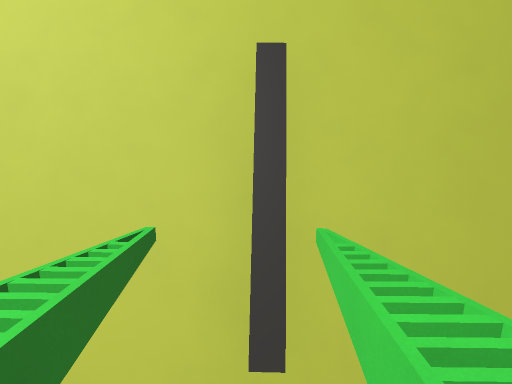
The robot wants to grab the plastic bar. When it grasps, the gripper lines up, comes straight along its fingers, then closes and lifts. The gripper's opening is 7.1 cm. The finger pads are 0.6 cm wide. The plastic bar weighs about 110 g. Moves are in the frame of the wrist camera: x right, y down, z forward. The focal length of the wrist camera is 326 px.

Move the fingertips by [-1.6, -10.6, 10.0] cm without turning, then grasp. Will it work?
No

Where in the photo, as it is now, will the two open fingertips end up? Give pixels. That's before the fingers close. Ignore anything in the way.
[175, 75] and [269, 75]
